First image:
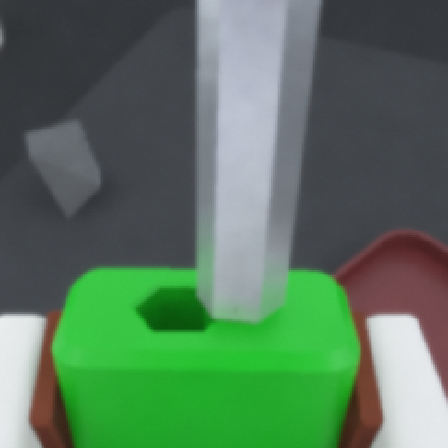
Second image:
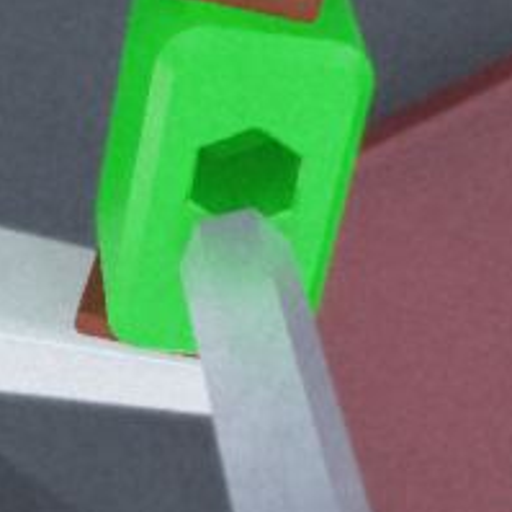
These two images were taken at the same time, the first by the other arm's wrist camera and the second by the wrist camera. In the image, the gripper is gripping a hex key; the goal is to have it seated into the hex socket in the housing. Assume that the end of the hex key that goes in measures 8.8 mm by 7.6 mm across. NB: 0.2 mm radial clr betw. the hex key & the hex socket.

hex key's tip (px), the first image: (240, 303)
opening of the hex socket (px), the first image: (179, 306)
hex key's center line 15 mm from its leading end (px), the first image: (249, 148)
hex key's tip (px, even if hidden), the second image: (233, 249)
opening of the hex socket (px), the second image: (246, 181)
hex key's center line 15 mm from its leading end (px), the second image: (264, 369)
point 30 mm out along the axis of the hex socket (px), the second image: (302, 433)
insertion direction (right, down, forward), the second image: [-0.17, -0.57, 0.80]
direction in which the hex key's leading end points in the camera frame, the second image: [-0.20, -0.58, 0.79]
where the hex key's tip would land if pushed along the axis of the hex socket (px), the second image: (233, 247)
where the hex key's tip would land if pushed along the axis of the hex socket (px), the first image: (239, 306)
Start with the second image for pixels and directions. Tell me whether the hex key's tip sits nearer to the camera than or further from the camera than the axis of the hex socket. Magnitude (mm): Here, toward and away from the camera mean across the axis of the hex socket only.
5.7 mm further
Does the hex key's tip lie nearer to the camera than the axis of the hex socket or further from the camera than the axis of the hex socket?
further
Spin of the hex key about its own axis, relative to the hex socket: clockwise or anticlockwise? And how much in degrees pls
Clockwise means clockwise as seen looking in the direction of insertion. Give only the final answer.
8 degrees clockwise
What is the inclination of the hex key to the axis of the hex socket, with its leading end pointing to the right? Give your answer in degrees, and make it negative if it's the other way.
-2
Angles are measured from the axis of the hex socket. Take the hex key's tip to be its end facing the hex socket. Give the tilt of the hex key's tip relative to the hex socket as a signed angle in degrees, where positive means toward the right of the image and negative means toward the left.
-2°
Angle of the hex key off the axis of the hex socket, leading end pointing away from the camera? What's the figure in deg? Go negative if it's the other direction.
-1
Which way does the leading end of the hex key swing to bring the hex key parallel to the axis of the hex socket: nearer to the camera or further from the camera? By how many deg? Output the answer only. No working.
1 degree further
